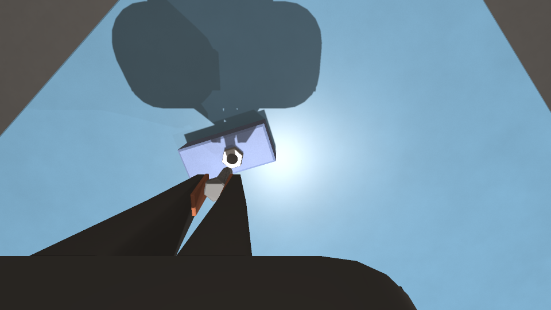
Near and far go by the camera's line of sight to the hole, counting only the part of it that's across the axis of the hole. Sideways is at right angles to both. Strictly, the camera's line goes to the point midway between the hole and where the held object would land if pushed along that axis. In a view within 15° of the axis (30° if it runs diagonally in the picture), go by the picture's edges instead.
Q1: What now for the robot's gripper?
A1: Swing the gripped fastener's back end 2 deg to the right and 4 deg away from the viewer, pivoting on its tip. Shift the gripped fastener 1 mm to the left and 2 mm toward the viewer. Then push it straight in.
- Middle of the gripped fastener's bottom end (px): [227, 172]
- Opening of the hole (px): [232, 158]
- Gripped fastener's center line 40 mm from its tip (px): [215, 190]
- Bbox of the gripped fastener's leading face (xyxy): [222, 167, 232, 177]
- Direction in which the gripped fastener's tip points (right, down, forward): [0.00, -0.20, 0.98]
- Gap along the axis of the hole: 23 mm
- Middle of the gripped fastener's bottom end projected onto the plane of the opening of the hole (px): [232, 162]
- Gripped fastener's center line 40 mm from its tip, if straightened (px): [215, 195]
